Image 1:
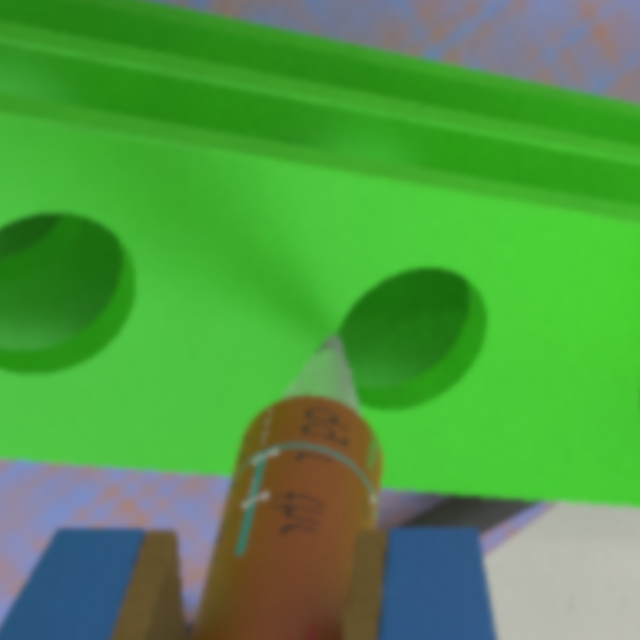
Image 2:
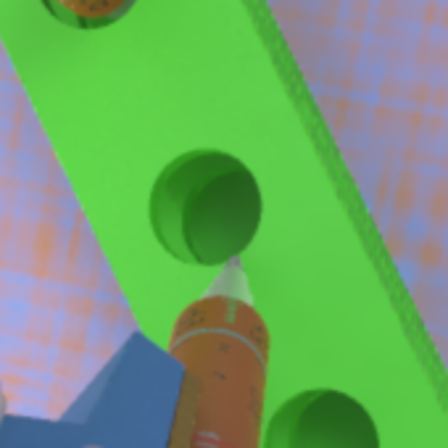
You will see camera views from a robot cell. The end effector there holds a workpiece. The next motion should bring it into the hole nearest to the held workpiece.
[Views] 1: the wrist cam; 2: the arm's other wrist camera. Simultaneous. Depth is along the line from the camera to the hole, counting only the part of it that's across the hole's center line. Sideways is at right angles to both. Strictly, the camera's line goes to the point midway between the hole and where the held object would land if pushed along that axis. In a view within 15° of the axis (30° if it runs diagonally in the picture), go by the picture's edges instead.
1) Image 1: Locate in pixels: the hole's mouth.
(411, 340)
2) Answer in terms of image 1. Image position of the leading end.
(333, 340)
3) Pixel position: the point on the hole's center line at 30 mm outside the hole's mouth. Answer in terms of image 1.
(530, 501)
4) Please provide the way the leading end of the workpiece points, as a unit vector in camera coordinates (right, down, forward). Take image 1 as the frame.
[0.00, -0.50, 0.87]
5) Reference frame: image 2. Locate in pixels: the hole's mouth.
(204, 207)
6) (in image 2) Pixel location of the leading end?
(235, 259)
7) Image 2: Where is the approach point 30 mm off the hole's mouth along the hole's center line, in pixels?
(144, 179)
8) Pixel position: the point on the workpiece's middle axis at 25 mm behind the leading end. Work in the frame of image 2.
(223, 325)
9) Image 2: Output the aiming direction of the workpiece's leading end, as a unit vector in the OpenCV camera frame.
[0.00, -0.50, 0.87]
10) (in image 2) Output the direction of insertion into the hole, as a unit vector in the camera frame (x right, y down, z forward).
[0.17, -0.06, 0.98]
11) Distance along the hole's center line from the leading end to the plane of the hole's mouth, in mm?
0.5 mm
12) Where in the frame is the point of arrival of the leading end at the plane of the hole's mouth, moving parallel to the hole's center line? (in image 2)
(236, 259)
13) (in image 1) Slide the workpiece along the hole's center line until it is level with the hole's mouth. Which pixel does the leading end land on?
(331, 338)
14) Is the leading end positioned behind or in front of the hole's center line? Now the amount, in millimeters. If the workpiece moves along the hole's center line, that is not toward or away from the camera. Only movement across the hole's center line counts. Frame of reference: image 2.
in front, 7.7 mm
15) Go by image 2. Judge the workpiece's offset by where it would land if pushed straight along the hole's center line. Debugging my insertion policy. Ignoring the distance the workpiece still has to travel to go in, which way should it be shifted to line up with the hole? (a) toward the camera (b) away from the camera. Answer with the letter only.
b
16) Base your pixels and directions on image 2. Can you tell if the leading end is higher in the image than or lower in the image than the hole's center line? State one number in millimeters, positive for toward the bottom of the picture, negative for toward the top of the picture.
5.5
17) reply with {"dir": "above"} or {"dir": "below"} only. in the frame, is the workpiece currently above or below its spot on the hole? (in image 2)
{"dir": "below"}
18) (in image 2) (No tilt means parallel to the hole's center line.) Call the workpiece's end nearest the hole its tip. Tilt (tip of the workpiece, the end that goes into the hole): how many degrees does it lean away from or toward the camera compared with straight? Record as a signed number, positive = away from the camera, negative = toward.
20°
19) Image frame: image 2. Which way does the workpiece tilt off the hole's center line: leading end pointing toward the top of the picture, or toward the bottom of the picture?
up
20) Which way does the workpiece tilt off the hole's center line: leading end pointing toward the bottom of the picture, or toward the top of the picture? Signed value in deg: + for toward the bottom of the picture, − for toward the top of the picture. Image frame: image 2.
-20
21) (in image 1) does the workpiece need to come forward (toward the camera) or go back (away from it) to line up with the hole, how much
back, 6.6 mm
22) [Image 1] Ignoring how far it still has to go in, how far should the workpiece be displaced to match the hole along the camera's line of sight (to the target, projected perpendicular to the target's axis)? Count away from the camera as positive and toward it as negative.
+6.6 mm
